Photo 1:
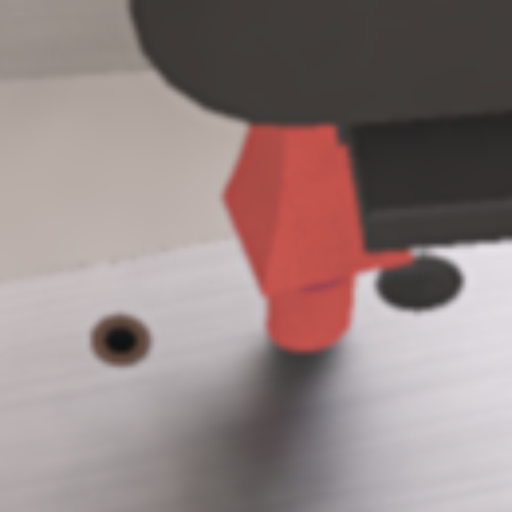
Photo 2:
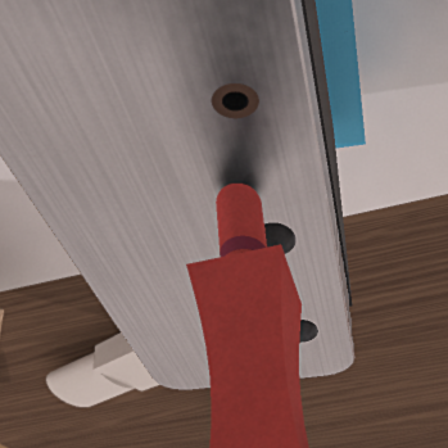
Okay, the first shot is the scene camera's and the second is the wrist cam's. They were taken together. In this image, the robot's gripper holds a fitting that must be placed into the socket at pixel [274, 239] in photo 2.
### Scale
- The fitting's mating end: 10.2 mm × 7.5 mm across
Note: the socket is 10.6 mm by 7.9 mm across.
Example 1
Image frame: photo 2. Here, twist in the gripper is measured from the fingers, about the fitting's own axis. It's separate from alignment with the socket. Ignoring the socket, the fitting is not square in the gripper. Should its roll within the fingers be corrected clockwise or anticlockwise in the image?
Clockwise
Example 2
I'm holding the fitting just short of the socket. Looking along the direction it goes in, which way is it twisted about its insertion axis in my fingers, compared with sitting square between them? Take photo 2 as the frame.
Counterclockwise
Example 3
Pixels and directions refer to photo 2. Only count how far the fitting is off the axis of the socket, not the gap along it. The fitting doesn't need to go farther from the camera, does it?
Yes, it does.
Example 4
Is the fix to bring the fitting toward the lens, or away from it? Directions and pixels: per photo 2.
Away from the lens, 13.8 mm.
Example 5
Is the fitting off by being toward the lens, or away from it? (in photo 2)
Toward the lens, 13.8 mm.
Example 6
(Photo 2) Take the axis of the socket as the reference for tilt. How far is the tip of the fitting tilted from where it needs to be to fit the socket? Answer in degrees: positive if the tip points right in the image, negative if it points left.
-4°
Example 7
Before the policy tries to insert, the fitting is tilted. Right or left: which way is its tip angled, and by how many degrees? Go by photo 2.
Left, 4 degrees
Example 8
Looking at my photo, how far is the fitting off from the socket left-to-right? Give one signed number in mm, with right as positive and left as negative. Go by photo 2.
-6.1 mm
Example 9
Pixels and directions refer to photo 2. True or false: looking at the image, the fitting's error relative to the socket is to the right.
False
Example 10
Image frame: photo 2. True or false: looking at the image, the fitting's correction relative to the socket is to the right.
True
